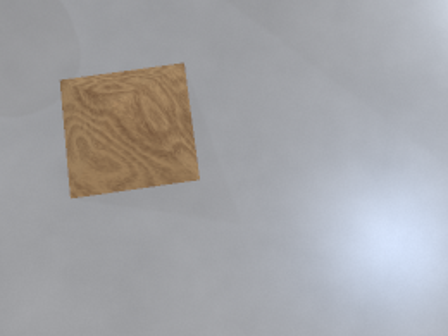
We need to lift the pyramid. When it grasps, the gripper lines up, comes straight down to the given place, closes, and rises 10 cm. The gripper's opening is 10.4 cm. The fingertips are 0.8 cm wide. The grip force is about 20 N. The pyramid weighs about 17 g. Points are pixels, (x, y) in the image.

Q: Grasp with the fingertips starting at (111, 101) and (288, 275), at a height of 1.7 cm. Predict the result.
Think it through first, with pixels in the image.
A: Way in: a finger hits the pyramid at (105, 99).
Answer: A finger hits the pyramid on the way in.
